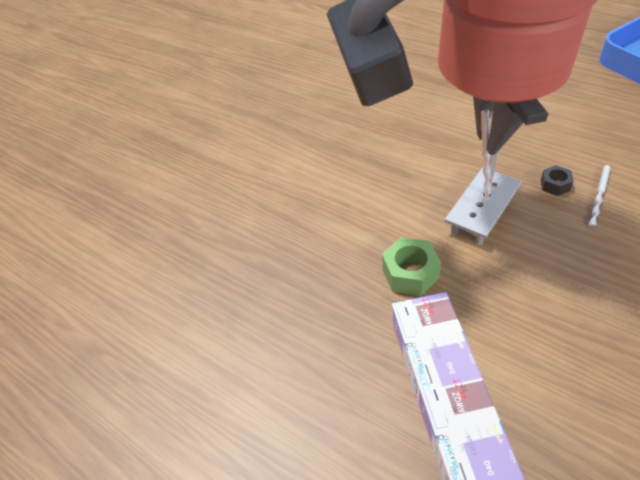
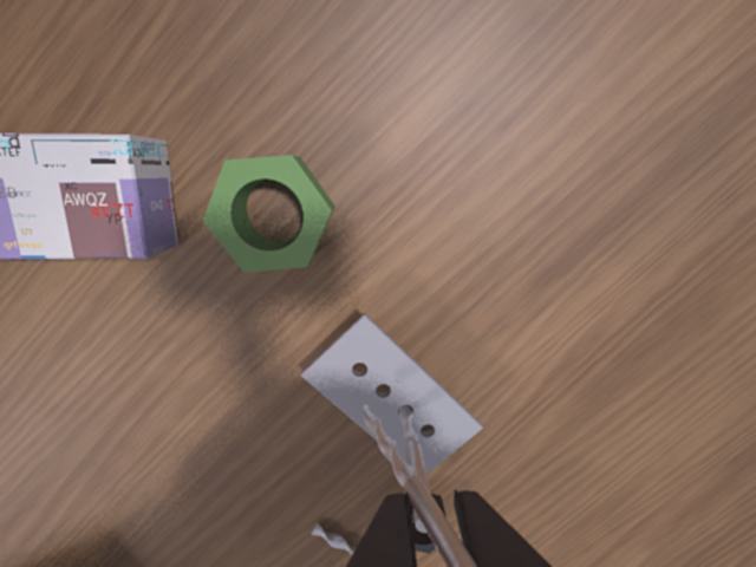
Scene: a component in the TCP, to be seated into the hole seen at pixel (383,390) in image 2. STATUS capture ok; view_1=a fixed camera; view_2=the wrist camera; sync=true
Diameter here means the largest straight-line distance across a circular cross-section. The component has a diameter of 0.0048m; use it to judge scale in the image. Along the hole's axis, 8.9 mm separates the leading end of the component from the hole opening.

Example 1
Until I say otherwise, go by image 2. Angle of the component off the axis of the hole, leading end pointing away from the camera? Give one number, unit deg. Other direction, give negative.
0
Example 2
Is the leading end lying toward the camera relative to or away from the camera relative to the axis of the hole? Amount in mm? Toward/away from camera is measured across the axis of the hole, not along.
1 mm away
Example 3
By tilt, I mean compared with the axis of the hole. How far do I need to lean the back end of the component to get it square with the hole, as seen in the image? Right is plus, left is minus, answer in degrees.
-18°
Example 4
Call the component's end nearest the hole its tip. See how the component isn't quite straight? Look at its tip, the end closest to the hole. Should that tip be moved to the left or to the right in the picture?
Right
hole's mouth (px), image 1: (479, 204)
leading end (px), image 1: (486, 200)
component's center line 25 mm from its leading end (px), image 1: (486, 165)
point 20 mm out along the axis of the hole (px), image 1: (483, 183)
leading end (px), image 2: (367, 410)
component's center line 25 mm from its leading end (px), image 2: (397, 460)
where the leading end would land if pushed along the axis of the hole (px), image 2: (366, 395)
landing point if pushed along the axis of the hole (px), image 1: (485, 209)
